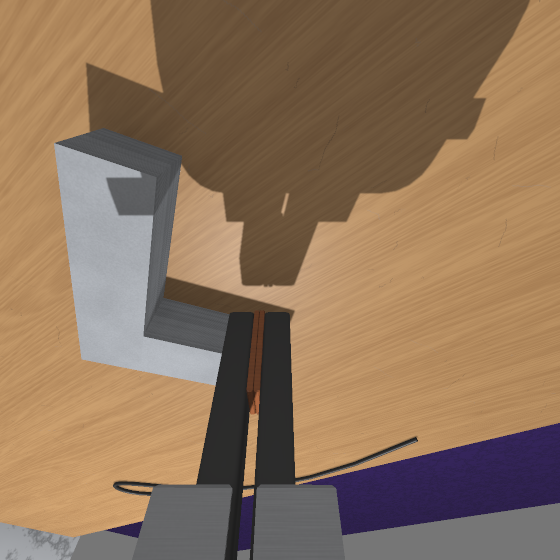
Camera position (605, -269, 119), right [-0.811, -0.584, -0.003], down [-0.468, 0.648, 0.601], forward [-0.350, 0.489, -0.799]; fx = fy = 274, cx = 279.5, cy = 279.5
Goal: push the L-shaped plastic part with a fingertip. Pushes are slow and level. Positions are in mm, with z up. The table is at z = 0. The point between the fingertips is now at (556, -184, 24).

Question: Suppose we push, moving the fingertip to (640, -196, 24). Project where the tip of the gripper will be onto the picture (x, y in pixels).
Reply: (84, 209)

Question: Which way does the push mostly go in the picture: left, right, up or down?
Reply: left

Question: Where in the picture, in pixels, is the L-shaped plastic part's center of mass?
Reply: (168, 307)

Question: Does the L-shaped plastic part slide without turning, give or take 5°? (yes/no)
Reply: no

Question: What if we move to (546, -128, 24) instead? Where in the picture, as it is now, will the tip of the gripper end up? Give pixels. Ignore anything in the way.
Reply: (223, 382)
